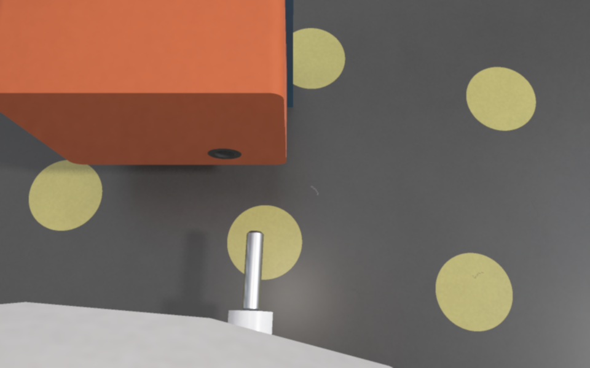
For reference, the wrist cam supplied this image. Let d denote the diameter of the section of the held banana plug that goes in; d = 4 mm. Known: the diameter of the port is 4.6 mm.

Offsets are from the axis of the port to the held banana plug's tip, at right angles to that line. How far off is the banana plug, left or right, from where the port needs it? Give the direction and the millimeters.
7.5 mm right
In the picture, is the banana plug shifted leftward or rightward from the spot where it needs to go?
It's shifted rightward.
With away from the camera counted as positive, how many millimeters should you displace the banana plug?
-8.5 mm
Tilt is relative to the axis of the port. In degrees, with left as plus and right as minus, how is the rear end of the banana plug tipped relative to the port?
+2°
